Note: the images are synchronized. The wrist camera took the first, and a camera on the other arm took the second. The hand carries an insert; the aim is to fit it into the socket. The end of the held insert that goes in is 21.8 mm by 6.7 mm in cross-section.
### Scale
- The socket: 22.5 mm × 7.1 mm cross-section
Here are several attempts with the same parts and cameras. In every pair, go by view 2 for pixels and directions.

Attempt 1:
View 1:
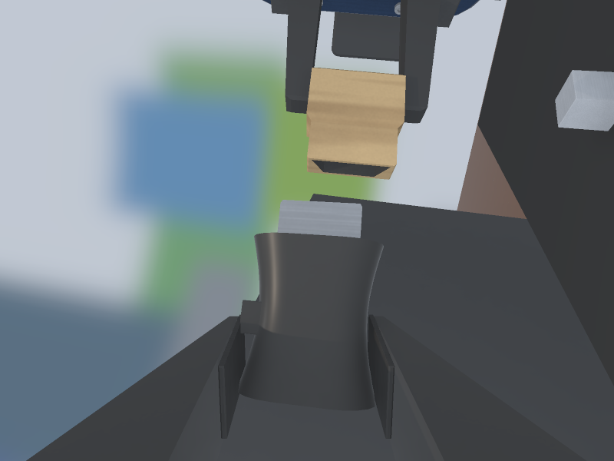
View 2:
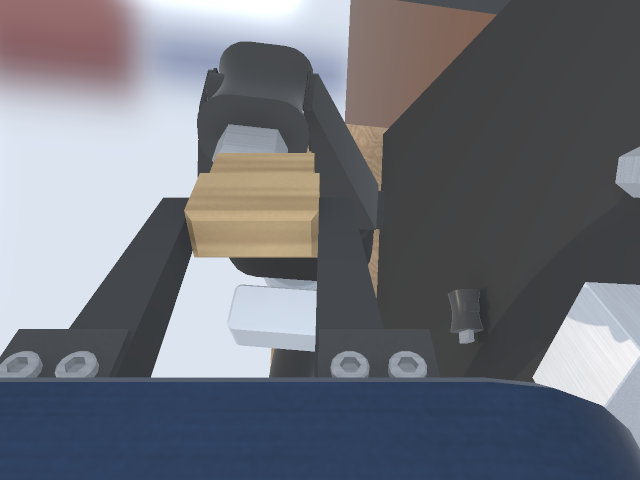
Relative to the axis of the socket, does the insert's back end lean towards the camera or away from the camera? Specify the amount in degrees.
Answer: 7° towards

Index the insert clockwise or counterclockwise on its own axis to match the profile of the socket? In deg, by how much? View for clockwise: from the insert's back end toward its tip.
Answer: 7° clockwise
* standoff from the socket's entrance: 1.32 cm

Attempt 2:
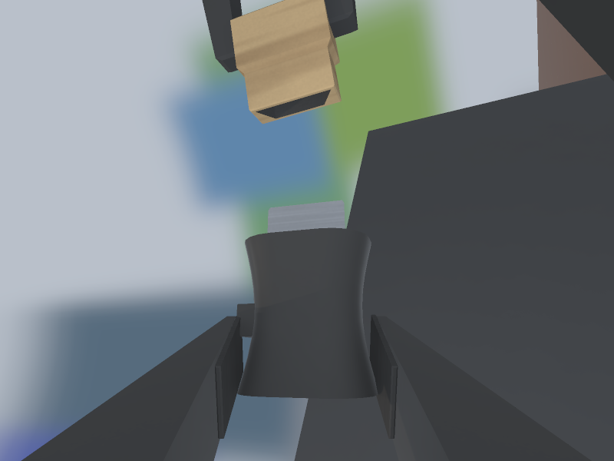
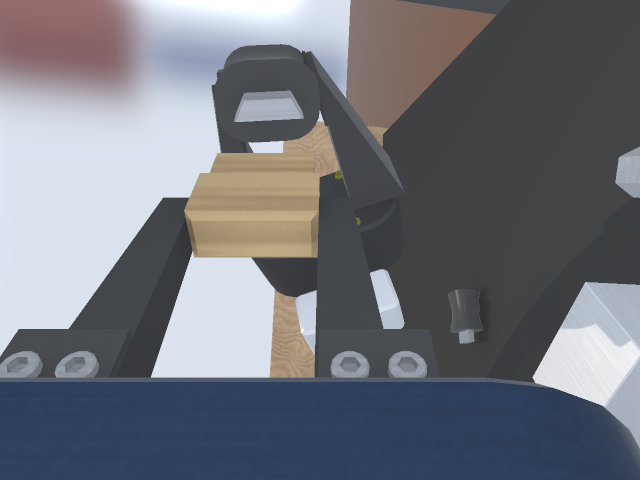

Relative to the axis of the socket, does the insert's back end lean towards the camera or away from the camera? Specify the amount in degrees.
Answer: 10° away

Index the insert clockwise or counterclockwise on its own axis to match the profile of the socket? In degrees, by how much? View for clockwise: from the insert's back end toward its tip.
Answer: 1° counterclockwise
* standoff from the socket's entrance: 2.90 cm
